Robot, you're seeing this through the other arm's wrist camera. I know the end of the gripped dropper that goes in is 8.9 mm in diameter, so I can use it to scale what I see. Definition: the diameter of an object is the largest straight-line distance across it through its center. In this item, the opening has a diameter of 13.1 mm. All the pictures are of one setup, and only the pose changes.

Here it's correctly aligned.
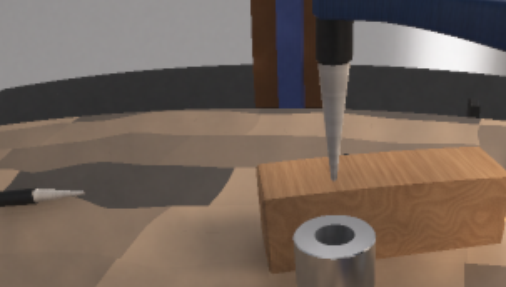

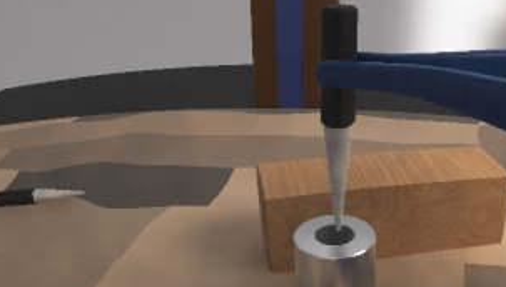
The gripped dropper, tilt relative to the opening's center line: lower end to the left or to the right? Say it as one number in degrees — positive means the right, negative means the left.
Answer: 0.0
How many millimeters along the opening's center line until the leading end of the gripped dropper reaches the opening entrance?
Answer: 0.5 mm

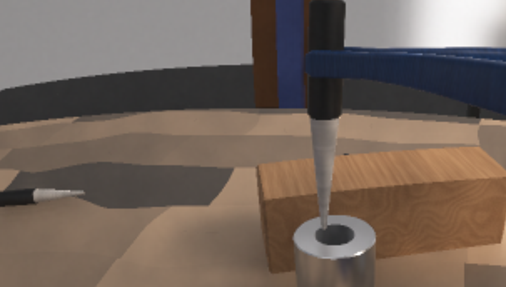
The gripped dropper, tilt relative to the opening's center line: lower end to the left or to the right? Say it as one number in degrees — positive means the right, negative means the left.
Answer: -1.2
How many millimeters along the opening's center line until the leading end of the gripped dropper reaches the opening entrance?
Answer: 2.2 mm

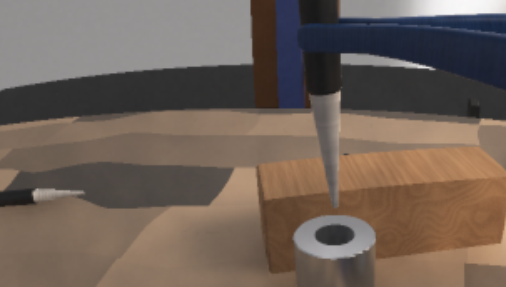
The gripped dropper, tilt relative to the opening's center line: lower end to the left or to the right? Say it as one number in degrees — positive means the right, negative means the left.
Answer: +4.4
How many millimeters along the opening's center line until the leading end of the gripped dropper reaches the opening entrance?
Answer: 11.5 mm

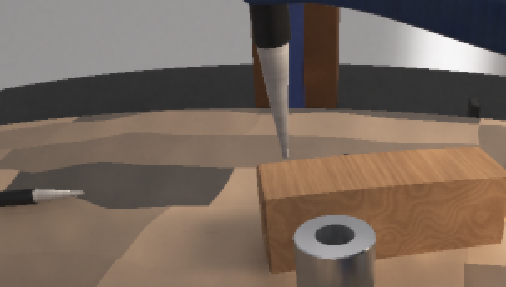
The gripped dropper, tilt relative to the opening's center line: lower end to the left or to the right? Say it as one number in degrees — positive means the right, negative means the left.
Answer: +3.3
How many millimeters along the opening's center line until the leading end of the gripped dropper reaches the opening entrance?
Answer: 26.4 mm

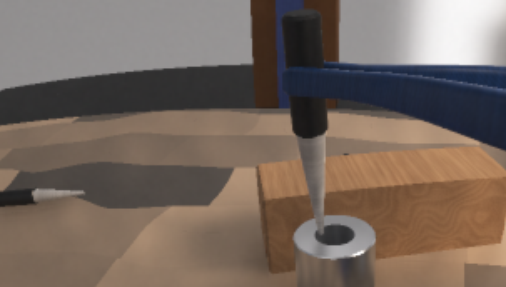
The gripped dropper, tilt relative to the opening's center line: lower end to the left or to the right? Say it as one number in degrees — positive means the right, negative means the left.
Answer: +3.4
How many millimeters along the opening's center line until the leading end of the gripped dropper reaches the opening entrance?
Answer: 0.3 mm

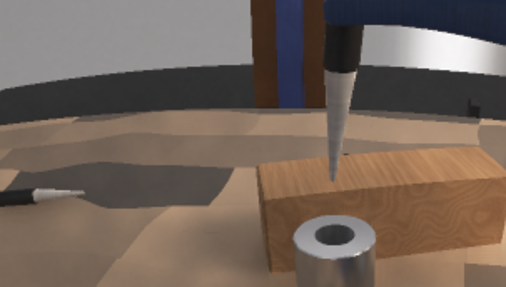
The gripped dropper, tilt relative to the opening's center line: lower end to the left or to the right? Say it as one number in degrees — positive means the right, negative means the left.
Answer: -3.6
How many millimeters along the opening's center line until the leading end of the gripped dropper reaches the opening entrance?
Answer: 18.6 mm

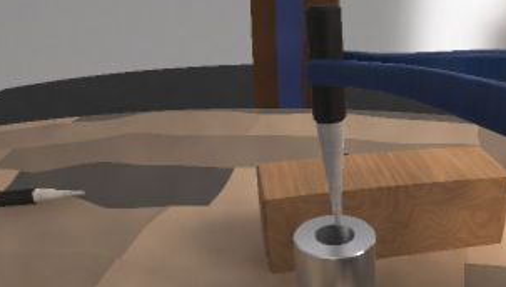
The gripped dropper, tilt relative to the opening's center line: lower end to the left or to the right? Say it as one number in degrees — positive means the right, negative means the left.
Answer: +3.7
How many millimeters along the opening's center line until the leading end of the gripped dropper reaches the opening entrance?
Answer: 0.2 mm
